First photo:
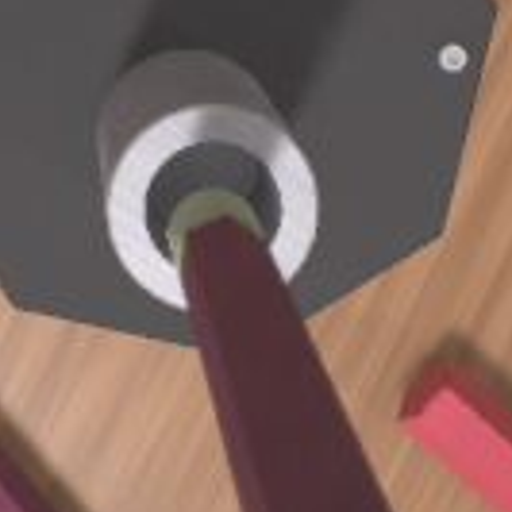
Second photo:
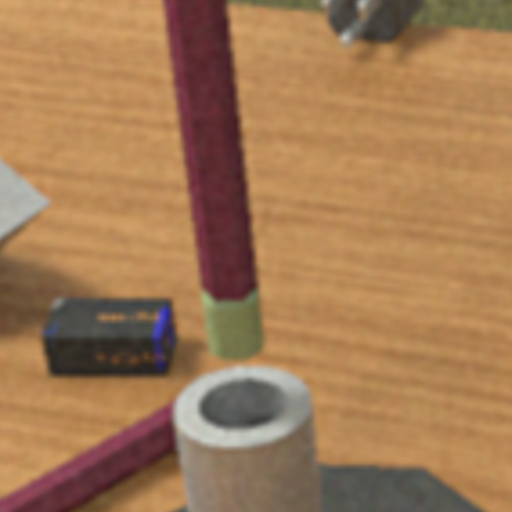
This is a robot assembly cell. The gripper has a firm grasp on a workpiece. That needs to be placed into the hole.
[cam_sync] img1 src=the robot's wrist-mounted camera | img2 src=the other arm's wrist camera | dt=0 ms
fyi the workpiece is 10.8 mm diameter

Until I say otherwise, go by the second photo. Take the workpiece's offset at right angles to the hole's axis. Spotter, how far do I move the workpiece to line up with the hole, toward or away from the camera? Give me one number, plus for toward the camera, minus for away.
+1 mm
